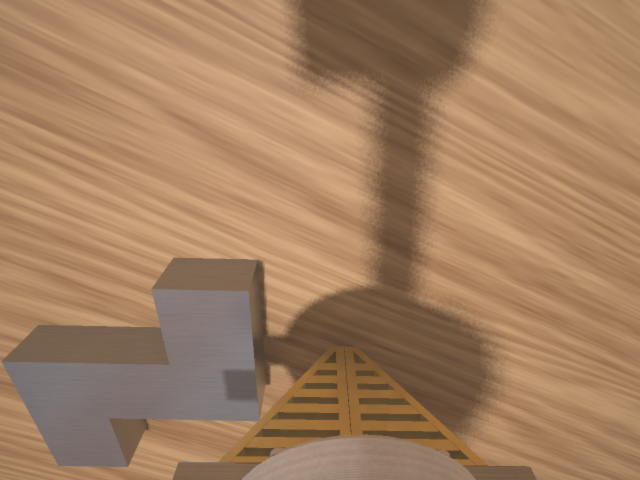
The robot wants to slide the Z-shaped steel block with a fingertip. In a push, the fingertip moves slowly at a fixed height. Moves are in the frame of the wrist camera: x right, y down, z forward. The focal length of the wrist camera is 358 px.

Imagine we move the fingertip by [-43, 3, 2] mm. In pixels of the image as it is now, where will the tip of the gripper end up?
[223, 358]

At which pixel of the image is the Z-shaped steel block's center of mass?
[148, 372]

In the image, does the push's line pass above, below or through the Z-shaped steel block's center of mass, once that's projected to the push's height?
Through it

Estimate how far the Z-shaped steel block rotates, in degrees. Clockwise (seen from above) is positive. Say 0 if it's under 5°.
0
